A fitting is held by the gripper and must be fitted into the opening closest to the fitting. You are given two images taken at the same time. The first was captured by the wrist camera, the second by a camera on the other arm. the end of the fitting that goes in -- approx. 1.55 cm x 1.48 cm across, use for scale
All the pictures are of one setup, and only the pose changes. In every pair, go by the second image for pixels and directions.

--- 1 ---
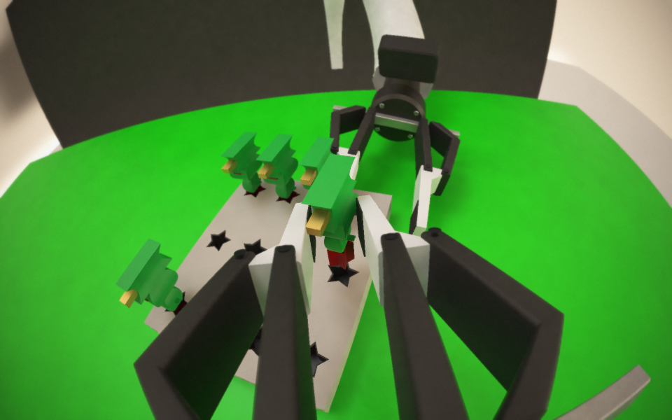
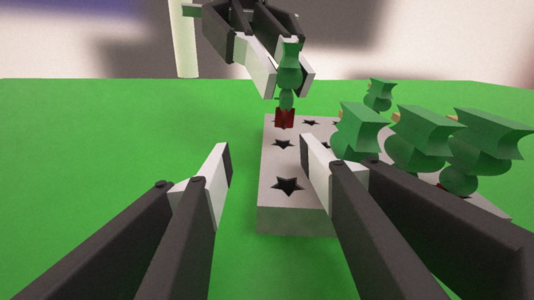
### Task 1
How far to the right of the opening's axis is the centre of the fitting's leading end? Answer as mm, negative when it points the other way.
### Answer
-1
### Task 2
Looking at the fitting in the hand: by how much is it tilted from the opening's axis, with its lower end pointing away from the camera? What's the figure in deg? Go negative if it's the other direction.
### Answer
0
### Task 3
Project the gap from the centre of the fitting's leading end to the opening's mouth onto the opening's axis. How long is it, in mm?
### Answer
16 mm

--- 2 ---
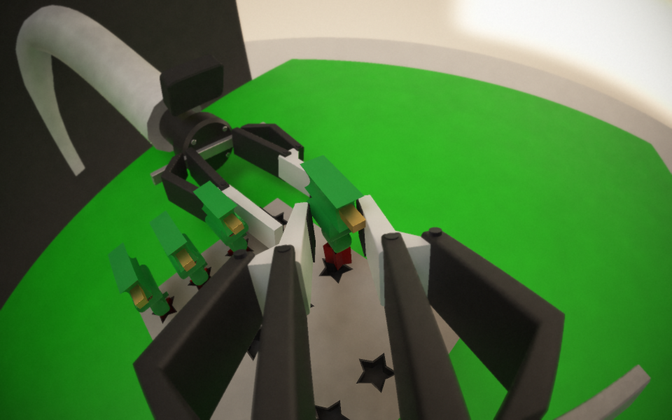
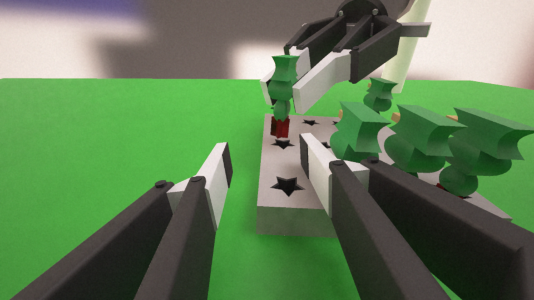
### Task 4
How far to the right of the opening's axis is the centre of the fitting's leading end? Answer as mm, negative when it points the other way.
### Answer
-3
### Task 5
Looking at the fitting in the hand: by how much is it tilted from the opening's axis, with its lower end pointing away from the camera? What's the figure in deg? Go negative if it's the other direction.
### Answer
0
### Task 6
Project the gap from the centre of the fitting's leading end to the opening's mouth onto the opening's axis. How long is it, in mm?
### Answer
7 mm

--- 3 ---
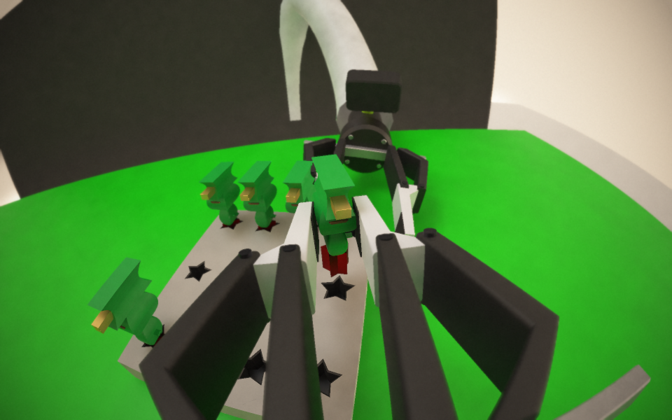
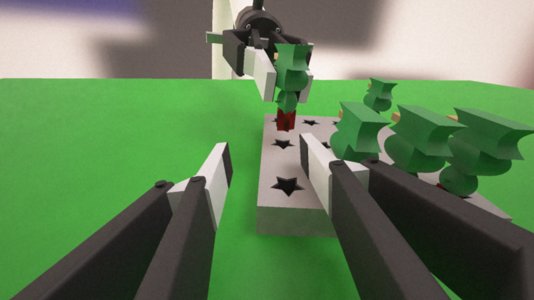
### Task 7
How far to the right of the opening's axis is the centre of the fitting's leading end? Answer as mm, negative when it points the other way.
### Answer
0
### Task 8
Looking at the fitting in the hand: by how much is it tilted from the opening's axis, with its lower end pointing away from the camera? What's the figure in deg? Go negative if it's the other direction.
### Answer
0
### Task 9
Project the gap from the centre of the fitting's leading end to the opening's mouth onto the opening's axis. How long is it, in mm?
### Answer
15 mm

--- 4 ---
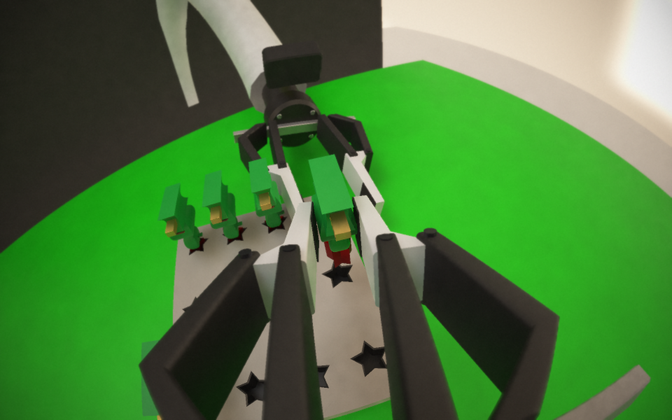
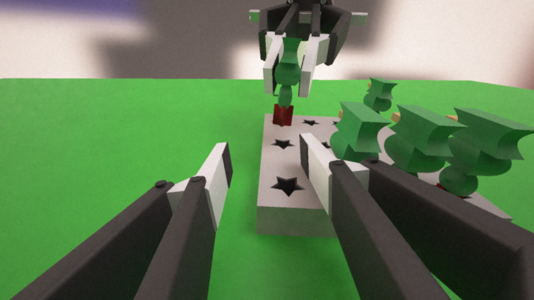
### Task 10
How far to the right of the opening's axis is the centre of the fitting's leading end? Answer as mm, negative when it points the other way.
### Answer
-2
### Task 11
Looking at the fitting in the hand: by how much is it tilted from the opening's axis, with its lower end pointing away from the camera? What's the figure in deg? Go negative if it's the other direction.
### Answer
-3
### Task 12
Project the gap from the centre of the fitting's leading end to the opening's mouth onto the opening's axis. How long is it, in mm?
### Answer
18 mm
